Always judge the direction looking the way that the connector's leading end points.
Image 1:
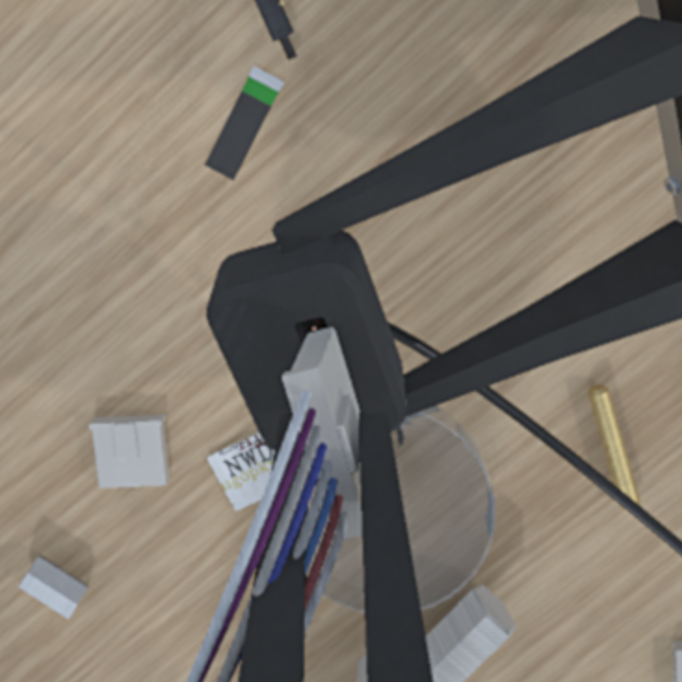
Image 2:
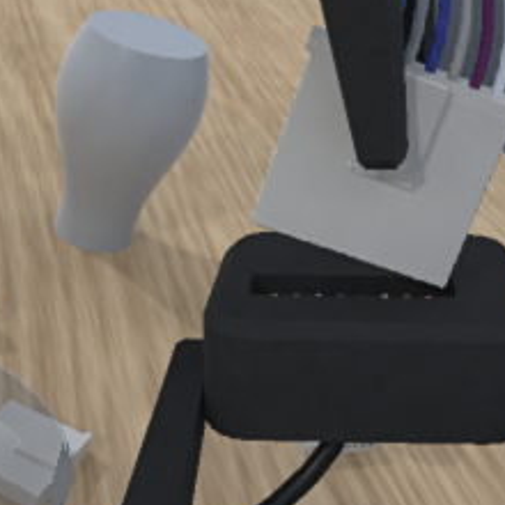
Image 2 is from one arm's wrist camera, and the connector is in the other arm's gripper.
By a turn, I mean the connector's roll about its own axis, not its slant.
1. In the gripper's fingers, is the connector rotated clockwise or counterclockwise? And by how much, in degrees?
counterclockwise, 17°
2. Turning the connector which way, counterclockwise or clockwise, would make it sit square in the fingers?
clockwise
